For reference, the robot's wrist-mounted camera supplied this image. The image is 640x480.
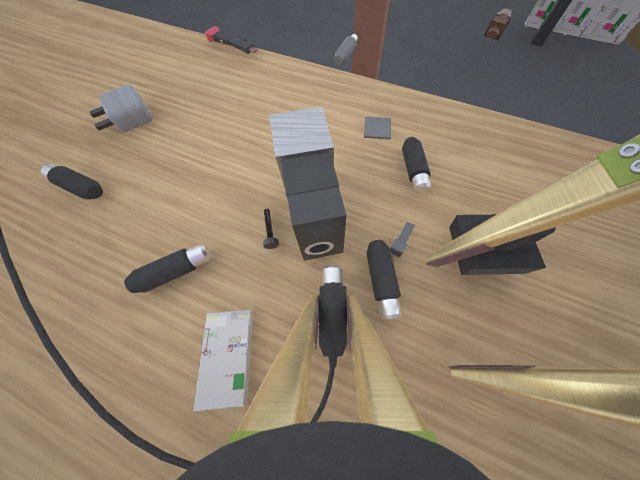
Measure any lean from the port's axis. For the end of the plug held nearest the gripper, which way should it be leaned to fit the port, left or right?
right

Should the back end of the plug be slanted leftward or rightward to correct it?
It should be slanted rightward.

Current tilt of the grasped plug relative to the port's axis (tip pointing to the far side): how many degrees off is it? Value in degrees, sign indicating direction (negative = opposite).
-4

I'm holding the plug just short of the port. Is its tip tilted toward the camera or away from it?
Toward the camera.

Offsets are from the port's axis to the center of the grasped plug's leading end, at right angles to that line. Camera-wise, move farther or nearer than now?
Nearer

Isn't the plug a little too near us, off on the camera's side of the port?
No
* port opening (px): (319, 248)
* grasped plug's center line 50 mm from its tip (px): (332, 345)
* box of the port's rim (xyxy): [309, 243, 329, 252]
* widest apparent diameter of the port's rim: 21 px
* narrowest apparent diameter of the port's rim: 8 px
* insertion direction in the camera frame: [-0.21, -0.88, 0.43]
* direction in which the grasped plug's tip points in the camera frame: [0.00, -0.93, 0.38]
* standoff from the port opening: 12.7 mm
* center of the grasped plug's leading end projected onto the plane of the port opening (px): (329, 250)
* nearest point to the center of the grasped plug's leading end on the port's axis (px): (322, 265)
